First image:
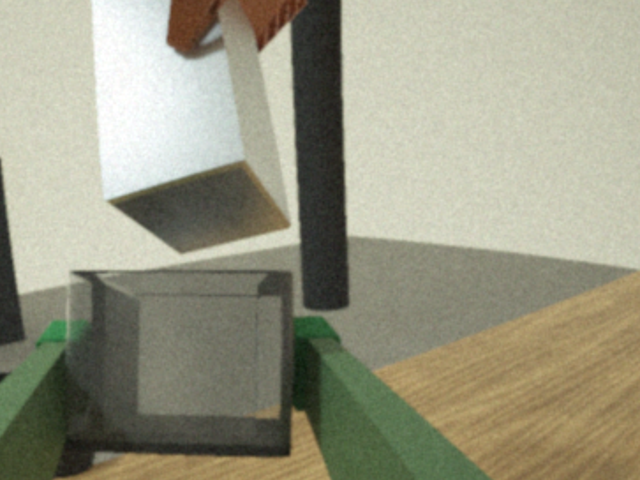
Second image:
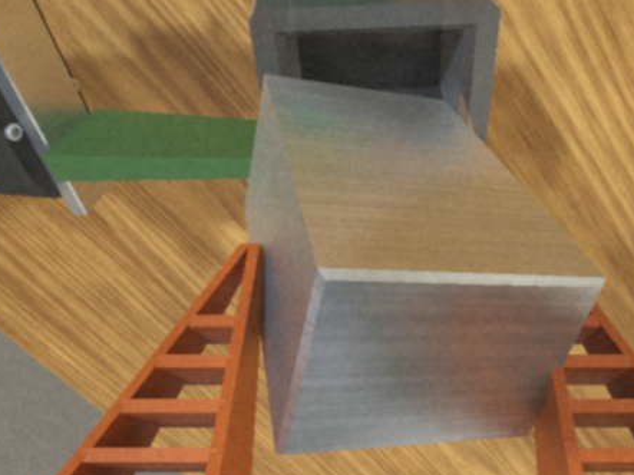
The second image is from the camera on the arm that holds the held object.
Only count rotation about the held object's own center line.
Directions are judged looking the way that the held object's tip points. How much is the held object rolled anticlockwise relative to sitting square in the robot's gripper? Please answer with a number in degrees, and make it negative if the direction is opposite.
-14.4
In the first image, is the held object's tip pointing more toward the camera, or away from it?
toward
